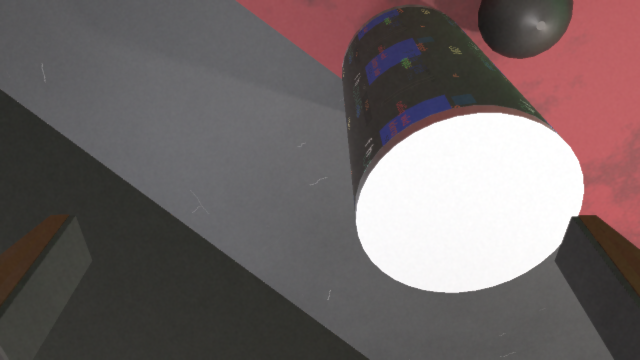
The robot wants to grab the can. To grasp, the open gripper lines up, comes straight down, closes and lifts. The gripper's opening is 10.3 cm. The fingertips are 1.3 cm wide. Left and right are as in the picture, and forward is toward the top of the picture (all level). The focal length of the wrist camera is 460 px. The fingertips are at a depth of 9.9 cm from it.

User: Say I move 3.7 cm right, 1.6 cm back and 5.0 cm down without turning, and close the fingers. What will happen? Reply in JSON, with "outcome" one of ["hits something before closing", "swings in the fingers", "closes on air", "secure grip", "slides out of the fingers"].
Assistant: {"outcome": "secure grip"}

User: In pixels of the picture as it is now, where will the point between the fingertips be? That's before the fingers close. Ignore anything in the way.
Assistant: [435, 175]
